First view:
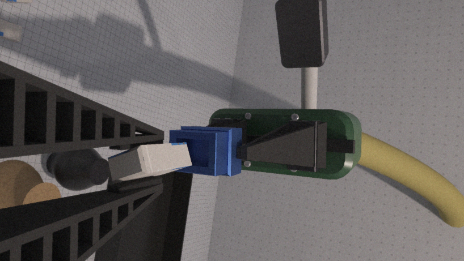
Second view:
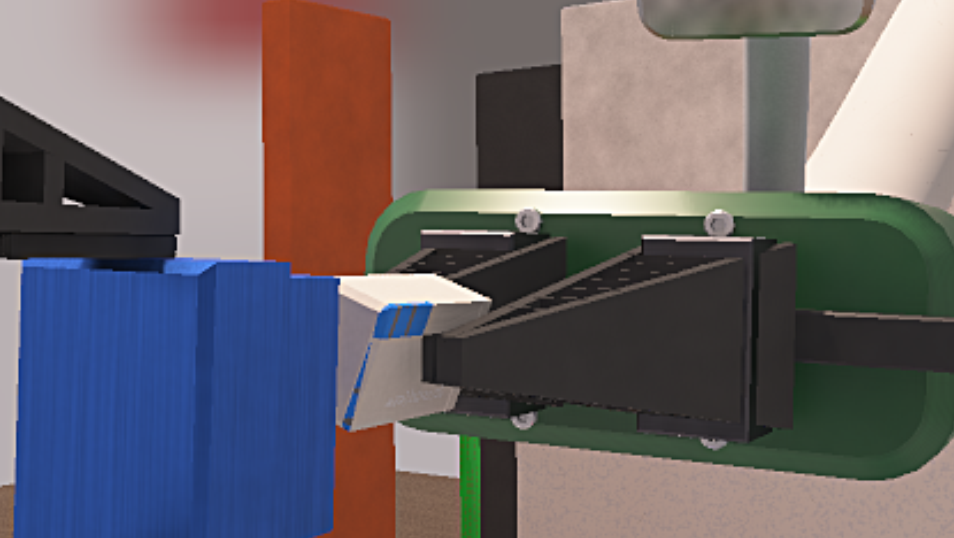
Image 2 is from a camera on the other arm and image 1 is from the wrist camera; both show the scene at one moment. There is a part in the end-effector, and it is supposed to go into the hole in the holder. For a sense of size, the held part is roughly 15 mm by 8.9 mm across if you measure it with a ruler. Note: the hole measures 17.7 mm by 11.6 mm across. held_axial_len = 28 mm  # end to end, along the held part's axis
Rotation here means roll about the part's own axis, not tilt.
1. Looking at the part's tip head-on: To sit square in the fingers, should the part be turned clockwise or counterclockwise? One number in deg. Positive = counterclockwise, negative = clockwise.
20
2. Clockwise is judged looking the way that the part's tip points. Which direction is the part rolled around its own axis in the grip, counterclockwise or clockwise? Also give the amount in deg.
20° counterclockwise
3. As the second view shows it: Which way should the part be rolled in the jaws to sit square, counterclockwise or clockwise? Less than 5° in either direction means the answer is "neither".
counterclockwise
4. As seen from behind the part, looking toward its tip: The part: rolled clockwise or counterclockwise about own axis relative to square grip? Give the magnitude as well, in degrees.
20° counterclockwise
